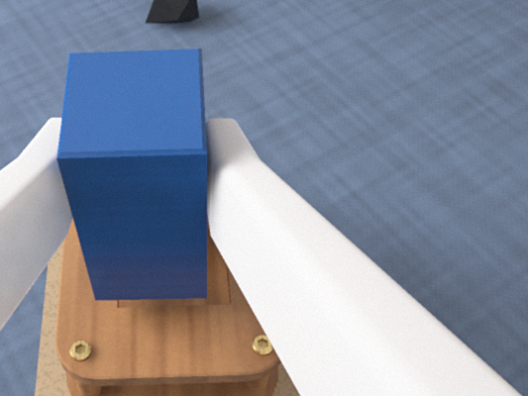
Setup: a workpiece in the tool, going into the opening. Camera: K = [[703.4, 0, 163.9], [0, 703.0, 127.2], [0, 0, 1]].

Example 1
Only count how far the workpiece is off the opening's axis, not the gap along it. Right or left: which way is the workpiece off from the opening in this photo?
It's off to the left.
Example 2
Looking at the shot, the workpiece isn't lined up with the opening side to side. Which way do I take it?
Right
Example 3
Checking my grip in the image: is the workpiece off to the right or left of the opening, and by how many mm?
Left, 4.4 mm
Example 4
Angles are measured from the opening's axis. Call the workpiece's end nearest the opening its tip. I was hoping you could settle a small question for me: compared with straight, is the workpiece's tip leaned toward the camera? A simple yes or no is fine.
No
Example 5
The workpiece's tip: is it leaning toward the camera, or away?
away
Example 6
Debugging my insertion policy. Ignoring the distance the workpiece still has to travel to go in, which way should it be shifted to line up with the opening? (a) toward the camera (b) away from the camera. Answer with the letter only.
b
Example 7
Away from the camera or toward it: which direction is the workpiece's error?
Toward the camera.
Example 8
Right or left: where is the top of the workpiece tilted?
left
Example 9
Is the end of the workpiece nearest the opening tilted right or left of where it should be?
right
